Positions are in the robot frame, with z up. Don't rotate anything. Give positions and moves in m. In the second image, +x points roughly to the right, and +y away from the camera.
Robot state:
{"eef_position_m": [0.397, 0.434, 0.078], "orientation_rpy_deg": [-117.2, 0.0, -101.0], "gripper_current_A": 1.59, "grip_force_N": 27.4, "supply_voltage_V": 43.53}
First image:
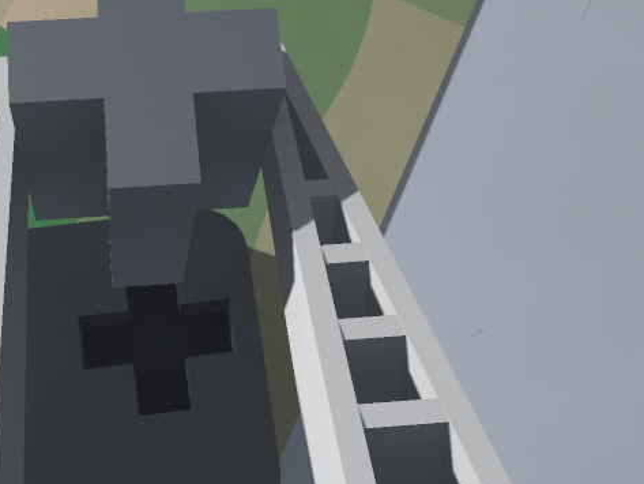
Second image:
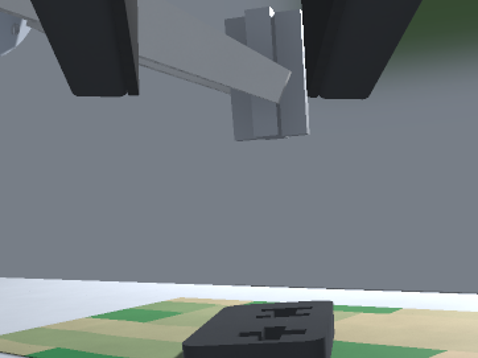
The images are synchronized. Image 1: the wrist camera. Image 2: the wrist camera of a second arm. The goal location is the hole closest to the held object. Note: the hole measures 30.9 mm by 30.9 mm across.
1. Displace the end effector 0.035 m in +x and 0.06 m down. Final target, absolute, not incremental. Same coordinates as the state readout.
[0.432, 0.434, 0.018]
